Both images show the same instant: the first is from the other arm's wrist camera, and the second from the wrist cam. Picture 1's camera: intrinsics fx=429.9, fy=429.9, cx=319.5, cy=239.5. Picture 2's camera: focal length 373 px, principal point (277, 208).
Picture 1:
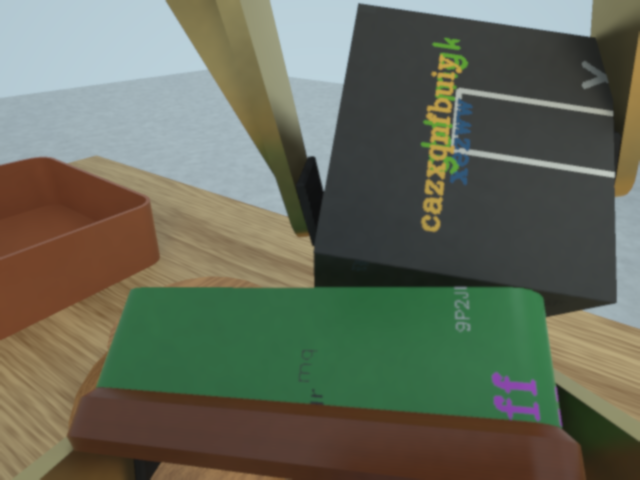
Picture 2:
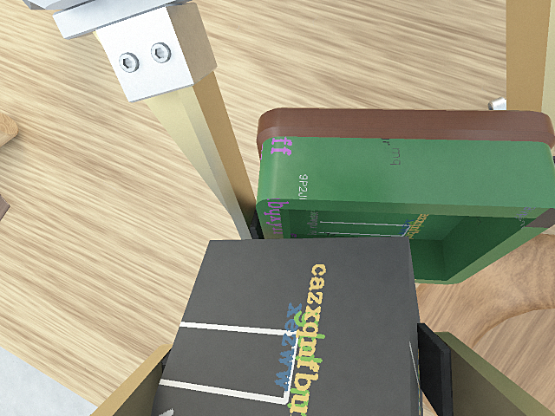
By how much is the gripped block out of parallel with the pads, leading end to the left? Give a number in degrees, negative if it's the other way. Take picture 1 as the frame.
12

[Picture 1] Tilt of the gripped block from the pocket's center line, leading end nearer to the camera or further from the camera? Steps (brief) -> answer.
Leading end at (425, 299)
30 mm back along its center line: (439, 166)
If it were straight, that would be at (425, 181)
The difference has a component of 17.7 px nearer to the camera
At about 2.78 px/mm, that's 17.7 / 2.78 = 6.4 mm
Its tail end leans asin(6.4 / 30) = 12° that way, so its leading end points further from the camera
=> further

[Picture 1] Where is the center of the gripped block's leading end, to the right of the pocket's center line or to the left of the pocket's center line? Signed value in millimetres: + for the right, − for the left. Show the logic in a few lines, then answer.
Leading end at (425, 299), pocket at (347, 350)
Gap along the axis ≈ 10.5 mm
Pushed straight in, it lands at (425, 351)
Its miss has a component of 78.2 px to the right
Scale that way ≈ 5.12 px/mm
Offset = 78.2 / 5.12 = 15.3 mm
=> 15.3

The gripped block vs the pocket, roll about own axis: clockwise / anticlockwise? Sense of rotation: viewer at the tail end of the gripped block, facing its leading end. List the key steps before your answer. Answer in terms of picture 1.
Across its leading end, its midline runs from (313, 280) to (539, 319)
Matched to the pocket, that would run from (318, 287) to (552, 314)
So it's rolled about 17° anticlockwise
=> anticlockwise

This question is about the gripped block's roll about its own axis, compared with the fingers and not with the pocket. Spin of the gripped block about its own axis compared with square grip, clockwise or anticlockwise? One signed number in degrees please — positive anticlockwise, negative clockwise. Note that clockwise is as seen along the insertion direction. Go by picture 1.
15

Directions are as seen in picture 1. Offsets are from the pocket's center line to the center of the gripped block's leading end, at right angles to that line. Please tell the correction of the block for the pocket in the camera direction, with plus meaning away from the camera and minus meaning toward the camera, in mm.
+4.2 mm

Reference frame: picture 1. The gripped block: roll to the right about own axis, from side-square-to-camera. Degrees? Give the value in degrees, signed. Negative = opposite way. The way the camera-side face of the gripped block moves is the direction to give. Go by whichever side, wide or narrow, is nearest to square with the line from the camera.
13
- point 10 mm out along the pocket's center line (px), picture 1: (351, 304)
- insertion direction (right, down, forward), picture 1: [-0.11, 0.87, -0.48]
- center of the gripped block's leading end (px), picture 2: (323, 285)
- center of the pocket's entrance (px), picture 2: (380, 252)
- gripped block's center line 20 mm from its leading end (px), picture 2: (313, 362)
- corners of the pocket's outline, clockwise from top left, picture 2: (279, 208), (536, 218), (446, 280), (288, 272)
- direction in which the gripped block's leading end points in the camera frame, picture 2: [0.19, -0.80, 0.57]
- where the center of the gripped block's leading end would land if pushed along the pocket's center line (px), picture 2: (324, 247)

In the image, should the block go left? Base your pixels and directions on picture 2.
No

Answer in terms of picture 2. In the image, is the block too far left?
Yes
